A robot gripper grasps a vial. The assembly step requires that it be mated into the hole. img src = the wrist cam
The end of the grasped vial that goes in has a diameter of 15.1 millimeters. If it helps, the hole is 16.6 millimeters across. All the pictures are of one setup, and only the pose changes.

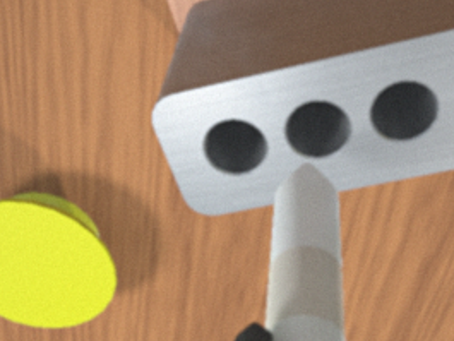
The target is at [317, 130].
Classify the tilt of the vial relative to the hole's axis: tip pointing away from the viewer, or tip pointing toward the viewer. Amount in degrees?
0°
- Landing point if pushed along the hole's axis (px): [307, 147]

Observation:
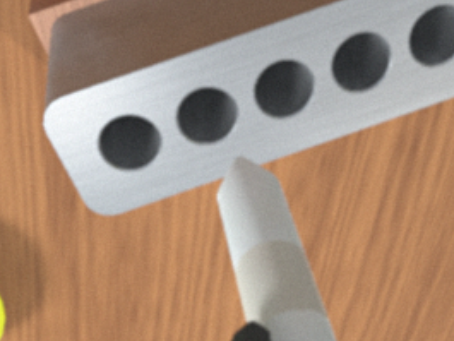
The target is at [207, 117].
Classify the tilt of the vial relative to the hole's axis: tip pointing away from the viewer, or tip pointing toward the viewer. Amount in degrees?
Toward, 3°
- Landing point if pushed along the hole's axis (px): [224, 118]

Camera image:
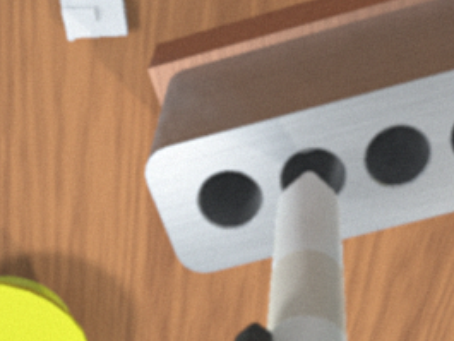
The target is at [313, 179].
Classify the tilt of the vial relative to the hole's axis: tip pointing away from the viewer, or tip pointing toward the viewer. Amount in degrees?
Toward, 5°
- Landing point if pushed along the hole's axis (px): [308, 174]

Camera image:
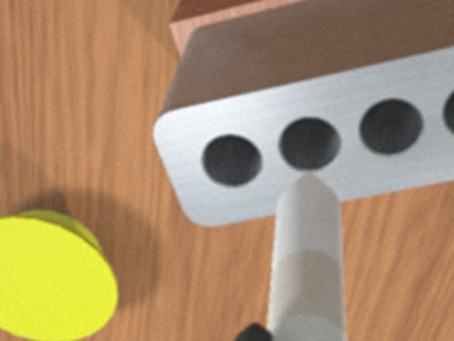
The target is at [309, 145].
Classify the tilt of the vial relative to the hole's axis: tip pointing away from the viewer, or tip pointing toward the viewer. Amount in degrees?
0°
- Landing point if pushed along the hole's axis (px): [309, 145]

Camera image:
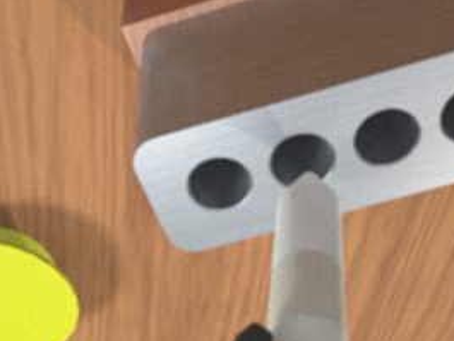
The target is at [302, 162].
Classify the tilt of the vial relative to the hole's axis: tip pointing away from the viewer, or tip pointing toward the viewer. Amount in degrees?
Away, 6°
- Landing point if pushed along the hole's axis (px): [306, 167]

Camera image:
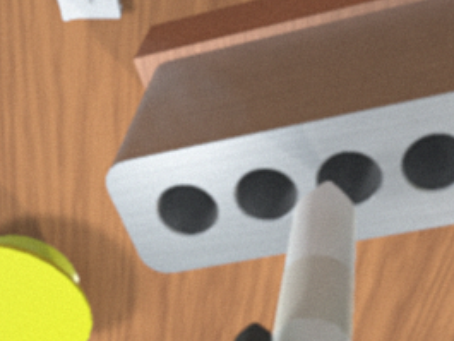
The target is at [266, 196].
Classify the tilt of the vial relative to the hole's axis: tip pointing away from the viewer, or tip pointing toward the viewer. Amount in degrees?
Away, 2°
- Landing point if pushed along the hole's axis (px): [328, 180]

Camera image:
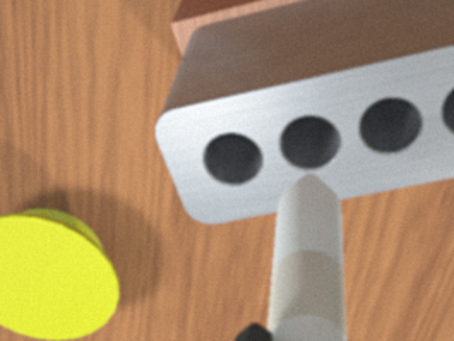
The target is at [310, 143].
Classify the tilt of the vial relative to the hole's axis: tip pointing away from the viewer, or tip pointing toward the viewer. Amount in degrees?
0°
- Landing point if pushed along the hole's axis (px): [310, 142]

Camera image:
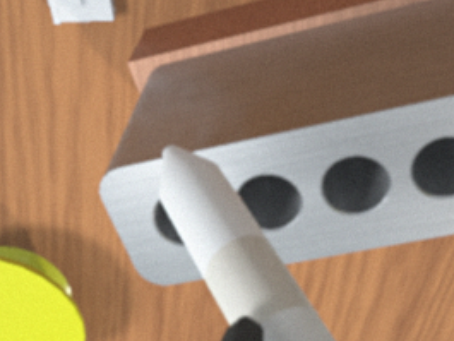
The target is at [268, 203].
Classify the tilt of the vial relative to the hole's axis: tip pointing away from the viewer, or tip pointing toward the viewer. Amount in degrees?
Toward, 3°
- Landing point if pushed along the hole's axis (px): [172, 145]
